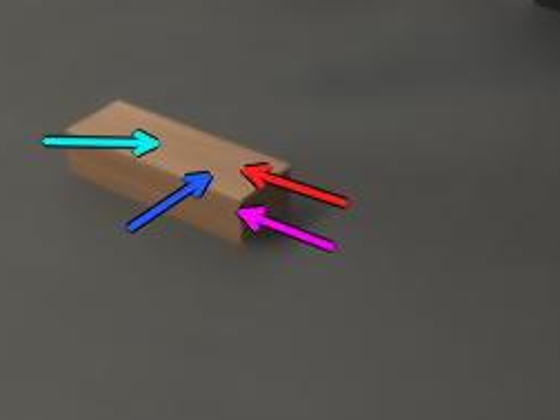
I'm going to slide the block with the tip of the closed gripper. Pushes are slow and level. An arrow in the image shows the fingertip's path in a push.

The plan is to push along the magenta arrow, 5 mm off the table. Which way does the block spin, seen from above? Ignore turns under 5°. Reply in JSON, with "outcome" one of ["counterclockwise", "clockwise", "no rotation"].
{"outcome": "no rotation"}
